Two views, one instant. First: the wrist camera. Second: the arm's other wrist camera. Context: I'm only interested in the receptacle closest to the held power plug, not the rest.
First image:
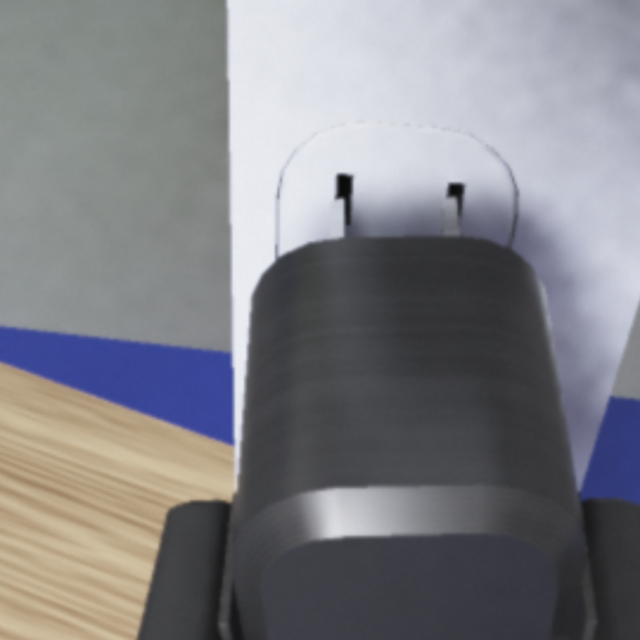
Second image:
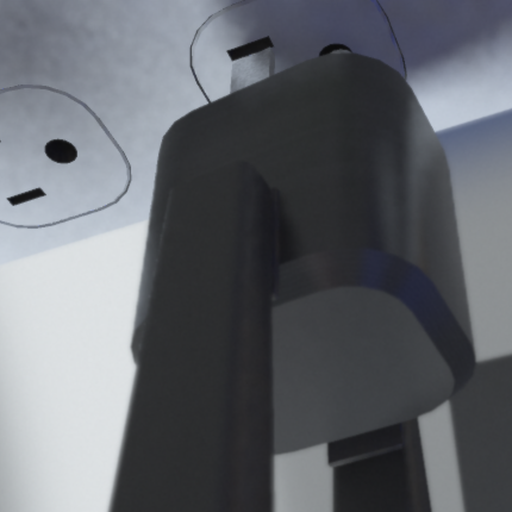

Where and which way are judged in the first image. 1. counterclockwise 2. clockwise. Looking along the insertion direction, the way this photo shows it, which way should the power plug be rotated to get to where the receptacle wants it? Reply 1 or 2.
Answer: 2
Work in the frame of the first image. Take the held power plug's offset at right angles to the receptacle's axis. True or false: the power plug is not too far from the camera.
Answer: False
